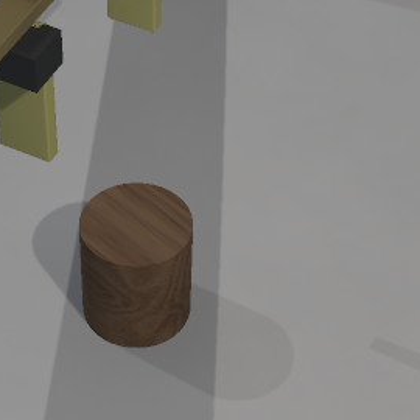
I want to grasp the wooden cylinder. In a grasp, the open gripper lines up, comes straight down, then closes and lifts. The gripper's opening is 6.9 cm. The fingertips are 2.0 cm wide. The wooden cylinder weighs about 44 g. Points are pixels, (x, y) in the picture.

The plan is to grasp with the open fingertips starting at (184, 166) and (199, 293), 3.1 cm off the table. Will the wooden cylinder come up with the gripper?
No
